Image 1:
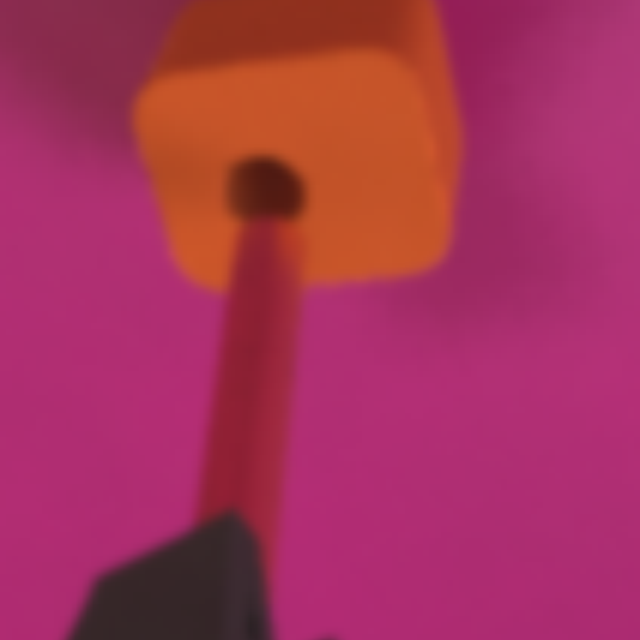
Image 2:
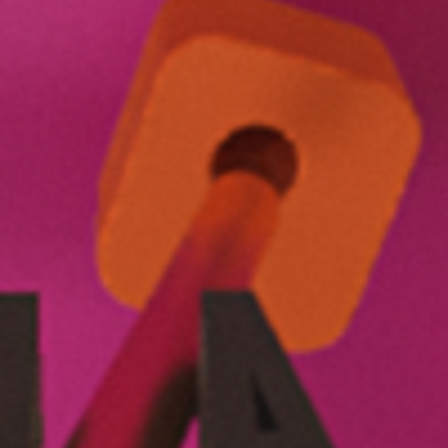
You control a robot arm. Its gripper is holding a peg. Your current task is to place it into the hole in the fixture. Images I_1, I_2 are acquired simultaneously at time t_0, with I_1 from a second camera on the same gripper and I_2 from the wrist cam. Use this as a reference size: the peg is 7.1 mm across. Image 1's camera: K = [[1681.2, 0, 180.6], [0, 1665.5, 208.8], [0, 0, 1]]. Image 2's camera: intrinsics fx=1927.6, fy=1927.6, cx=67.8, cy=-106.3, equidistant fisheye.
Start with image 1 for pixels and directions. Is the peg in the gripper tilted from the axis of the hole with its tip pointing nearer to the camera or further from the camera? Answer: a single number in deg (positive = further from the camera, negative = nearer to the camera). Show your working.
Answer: Tip at (271, 244)
20 mm back along its center line: (251, 406)
If it were straight, that would be at (233, 369)
The difference has a component of 34.0 px further from the camera
At about 9.09 px/mm, that's 34.0 / 9.09 = 3.7 mm
Its back end leans asin(3.7 / 20) = 11° that way, so its tip points nearer to the camera
Answer: -11

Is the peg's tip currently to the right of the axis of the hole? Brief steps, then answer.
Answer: Tip at (271, 244), hole at (263, 194)
Gap along the axis ≈ 7.5 mm
Pushed straight in, it lands at (283, 203)
Its miss has a component of 21.7 px to the right
Scale that way ≈ 10.2 px/mm
Offset = 21.7 / 10.2 = 2.1 mm
Answer: Yes

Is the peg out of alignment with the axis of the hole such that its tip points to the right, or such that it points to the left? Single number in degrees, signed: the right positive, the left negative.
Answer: -7
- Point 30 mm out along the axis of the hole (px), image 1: (204, 377)
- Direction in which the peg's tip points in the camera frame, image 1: [0.12, -0.69, 0.71]
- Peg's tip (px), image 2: (241, 210)
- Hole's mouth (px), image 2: (255, 167)
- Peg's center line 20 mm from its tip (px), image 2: (203, 289)
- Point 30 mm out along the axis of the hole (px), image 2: (282, 300)
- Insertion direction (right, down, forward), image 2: [0.02, -0.21, 0.98]
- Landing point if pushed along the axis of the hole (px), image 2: (236, 180)

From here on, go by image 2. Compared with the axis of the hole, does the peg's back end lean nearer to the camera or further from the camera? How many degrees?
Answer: 5 degrees nearer

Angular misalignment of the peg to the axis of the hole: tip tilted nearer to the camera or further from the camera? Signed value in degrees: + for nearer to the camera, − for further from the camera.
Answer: -5
